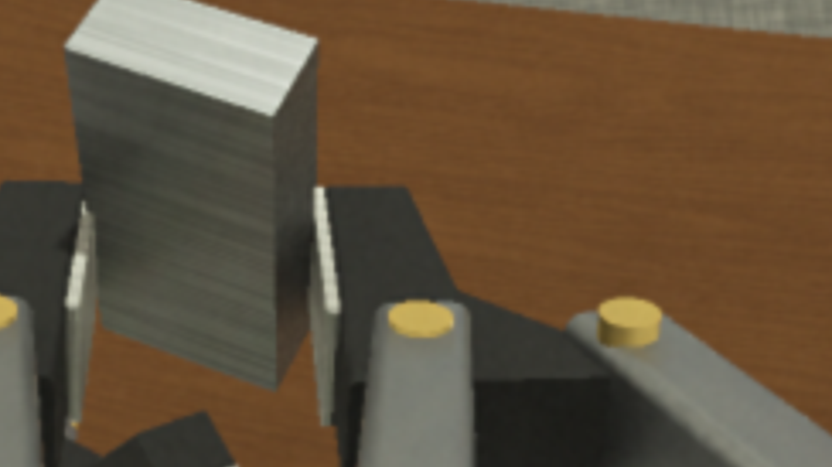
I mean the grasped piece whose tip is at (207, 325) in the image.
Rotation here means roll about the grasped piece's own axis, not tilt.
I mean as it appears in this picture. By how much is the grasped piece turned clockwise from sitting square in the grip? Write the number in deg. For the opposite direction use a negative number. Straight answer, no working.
+24.8

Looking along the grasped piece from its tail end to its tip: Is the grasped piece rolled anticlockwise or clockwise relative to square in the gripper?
clockwise

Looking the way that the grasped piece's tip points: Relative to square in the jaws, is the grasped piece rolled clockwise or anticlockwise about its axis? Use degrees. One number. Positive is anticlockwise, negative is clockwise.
-24.8
